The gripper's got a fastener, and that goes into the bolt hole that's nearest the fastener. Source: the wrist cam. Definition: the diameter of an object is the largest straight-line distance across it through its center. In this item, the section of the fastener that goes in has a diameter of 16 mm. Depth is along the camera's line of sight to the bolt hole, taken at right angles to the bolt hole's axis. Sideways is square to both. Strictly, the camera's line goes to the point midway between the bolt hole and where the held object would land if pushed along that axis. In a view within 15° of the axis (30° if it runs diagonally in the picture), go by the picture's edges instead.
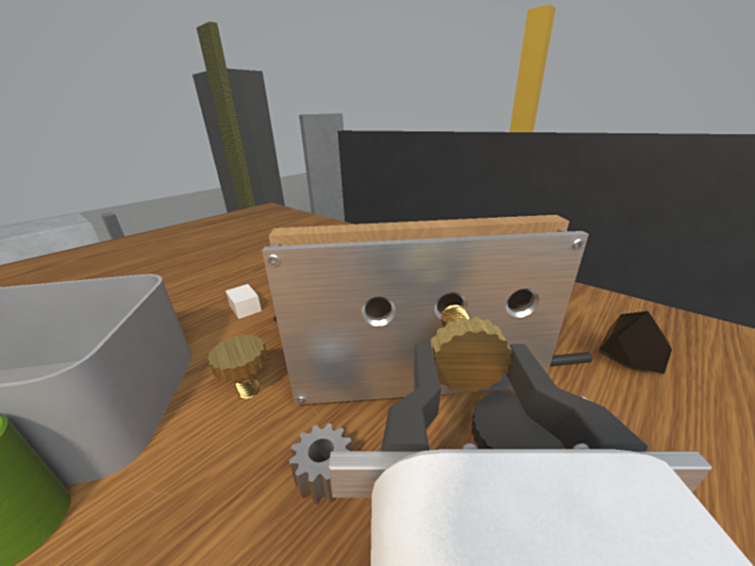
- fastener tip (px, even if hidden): (453, 315)
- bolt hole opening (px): (451, 307)
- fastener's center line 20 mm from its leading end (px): (461, 336)
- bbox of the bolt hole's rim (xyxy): [437, 295, 464, 318]
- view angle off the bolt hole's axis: 36°
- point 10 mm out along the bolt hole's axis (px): (455, 316)
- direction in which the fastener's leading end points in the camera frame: [0.00, -0.46, 0.89]
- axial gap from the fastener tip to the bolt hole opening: 10.2 mm
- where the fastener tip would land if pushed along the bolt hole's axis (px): (449, 306)
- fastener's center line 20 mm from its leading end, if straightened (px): (463, 336)
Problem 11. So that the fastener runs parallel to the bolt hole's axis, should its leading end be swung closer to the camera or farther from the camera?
closer
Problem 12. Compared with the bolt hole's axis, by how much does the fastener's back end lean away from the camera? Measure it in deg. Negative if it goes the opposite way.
-2
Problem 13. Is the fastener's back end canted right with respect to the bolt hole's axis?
no
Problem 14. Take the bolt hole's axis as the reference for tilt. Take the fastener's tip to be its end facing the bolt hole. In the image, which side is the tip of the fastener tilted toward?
Right
